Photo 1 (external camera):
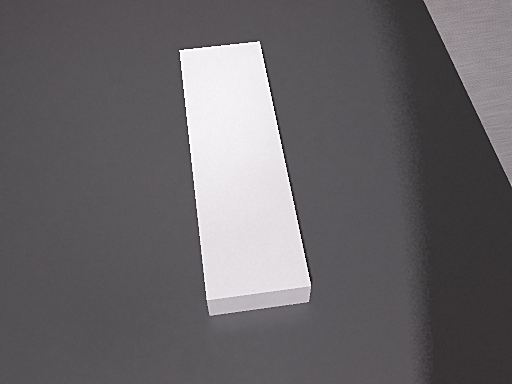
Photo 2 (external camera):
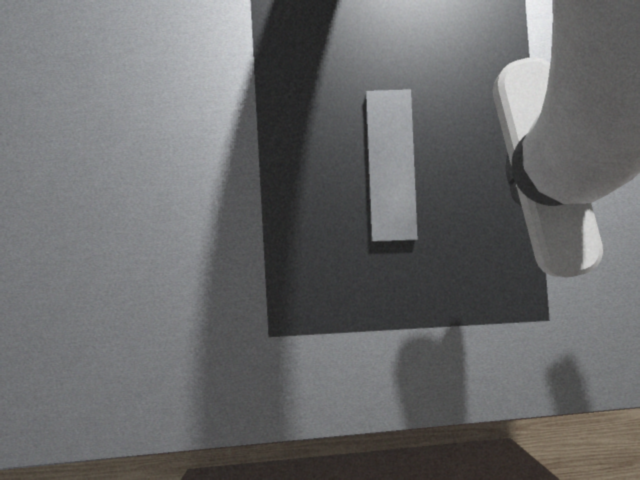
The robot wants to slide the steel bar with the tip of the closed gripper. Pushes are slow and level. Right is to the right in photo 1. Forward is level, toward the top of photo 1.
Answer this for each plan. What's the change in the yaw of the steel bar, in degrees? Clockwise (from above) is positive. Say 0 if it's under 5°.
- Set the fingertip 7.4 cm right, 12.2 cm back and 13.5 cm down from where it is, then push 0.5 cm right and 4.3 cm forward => 0
